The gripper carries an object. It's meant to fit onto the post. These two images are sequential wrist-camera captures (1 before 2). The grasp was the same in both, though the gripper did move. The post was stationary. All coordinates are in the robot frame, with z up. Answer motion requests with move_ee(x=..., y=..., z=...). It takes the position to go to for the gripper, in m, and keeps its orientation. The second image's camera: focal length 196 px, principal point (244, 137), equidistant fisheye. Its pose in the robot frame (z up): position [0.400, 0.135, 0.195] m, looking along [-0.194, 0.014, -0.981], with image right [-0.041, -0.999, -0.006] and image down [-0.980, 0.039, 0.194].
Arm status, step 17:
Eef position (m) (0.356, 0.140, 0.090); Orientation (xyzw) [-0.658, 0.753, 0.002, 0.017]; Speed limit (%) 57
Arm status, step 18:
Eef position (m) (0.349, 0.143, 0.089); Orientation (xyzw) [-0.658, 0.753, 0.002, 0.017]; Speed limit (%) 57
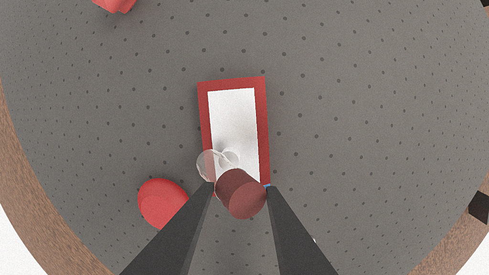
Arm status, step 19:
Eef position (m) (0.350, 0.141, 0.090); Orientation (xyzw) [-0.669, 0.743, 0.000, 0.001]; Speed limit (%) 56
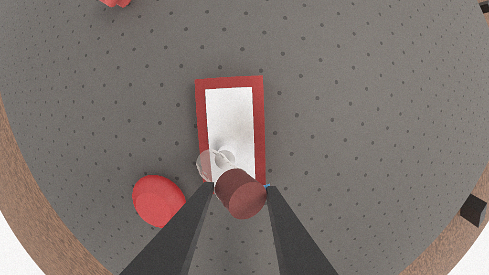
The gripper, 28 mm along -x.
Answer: move_ee(x=0.322, y=0.141, z=0.090)
